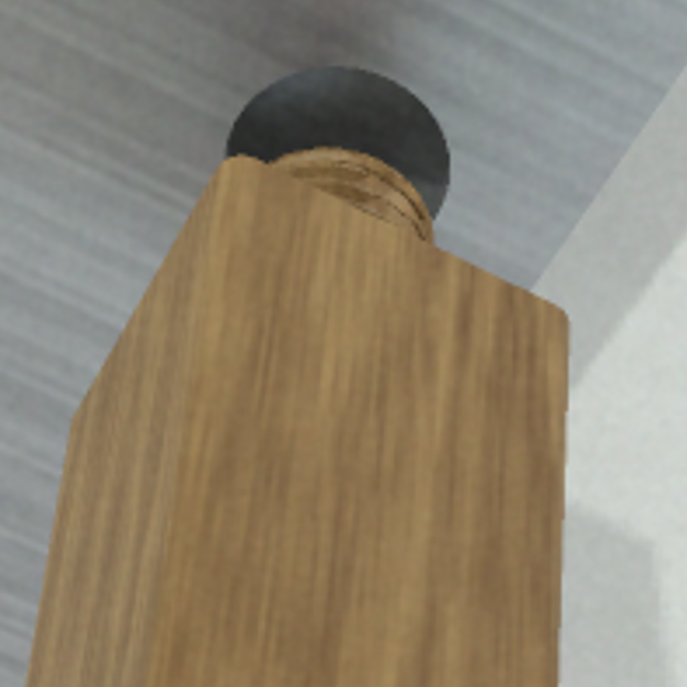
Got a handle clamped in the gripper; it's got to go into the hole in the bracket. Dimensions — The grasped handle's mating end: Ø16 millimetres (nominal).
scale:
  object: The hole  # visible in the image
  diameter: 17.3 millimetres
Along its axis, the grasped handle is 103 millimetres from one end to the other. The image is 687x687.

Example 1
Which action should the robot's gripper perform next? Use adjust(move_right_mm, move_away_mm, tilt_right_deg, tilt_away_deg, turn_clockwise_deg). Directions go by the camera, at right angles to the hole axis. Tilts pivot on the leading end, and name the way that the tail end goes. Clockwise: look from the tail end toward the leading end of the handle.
adjust(0.0, 0.0, 0, 0, 0)
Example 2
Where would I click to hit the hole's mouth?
(336, 169)
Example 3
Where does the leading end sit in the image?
(329, 238)
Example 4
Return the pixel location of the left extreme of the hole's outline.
(224, 158)
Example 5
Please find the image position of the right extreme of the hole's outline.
(449, 180)
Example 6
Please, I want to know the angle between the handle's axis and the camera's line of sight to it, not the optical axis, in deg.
30 deg
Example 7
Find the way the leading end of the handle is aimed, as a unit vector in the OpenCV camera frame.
[0.10, -0.61, 0.79]
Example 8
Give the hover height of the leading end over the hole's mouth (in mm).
10.4 mm
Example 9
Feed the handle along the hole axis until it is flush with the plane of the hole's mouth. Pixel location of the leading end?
(336, 169)
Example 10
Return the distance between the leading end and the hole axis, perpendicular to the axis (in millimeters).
0.0 mm
